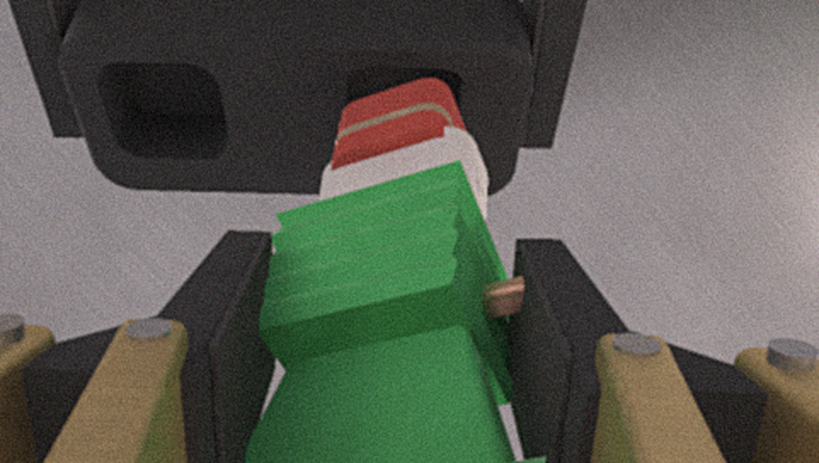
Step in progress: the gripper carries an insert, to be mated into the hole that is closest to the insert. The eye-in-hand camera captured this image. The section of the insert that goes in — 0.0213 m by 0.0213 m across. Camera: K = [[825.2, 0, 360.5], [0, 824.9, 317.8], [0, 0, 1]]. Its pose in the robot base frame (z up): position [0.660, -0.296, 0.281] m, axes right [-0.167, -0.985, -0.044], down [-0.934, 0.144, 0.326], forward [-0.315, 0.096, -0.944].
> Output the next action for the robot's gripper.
Swing the insert's tail end 3° right and 8° to the far side, pivoting on its tip. Turn it 23° clockwise, as seen from its tail end. Move the insert 1.1 mm left and 3.5 mm to the far side. Then guide it straight in.
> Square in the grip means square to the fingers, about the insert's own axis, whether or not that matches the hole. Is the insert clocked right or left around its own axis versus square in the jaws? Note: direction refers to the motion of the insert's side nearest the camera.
left
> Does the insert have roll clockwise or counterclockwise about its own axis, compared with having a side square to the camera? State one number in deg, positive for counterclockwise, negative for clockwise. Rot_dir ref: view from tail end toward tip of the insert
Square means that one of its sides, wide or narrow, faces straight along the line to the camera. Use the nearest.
26
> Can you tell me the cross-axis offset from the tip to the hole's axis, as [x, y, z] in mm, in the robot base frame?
[-2.7, 1.6, -2.0]
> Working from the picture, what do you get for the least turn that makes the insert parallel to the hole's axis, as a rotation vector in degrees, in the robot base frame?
[1, -8, 2]
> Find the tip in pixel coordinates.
(408, 134)
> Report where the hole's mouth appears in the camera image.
(403, 118)
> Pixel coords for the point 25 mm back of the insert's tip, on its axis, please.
(400, 217)
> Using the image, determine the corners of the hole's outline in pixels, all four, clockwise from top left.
(340, 66), (470, 69), (459, 165), (344, 162)
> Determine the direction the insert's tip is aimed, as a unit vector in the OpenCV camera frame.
[0.10, -0.71, 0.69]
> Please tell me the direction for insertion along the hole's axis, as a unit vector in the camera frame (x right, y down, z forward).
[0.05, -0.80, 0.59]
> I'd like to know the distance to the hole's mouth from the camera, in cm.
17.0 cm
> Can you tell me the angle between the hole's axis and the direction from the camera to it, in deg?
40
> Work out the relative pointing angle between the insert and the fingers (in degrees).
22
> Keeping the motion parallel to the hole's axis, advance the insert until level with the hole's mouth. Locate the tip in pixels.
(409, 104)
